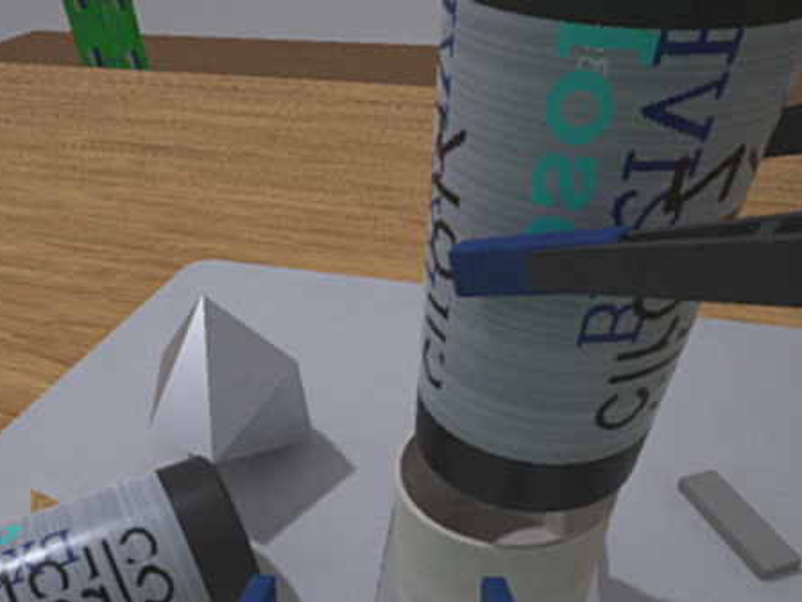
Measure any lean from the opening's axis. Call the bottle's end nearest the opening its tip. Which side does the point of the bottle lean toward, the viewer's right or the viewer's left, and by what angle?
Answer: The viewer's left, 3°

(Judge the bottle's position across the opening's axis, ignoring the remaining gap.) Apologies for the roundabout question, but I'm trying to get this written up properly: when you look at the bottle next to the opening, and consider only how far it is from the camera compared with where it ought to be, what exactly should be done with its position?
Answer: Move it farther from the camera

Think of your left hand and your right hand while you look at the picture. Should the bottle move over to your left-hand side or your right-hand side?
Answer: It should move over to the left-hand side.

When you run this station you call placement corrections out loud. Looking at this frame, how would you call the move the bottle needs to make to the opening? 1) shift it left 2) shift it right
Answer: 1
